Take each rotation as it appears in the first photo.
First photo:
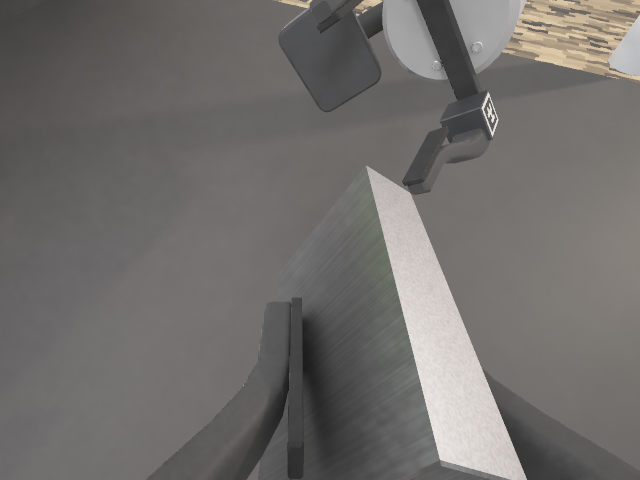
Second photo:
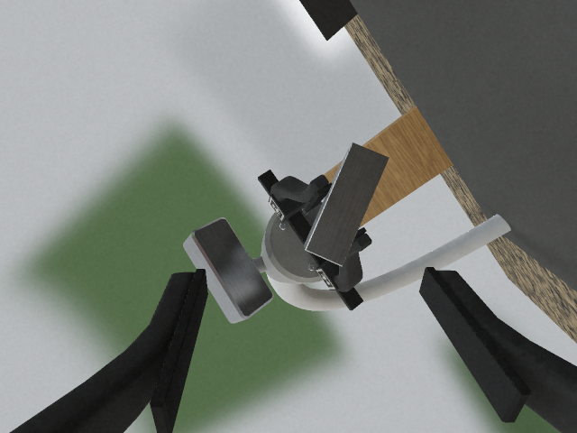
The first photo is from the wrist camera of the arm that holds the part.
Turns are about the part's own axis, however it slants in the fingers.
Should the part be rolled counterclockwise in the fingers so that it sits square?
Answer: yes

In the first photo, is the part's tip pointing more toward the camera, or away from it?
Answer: away
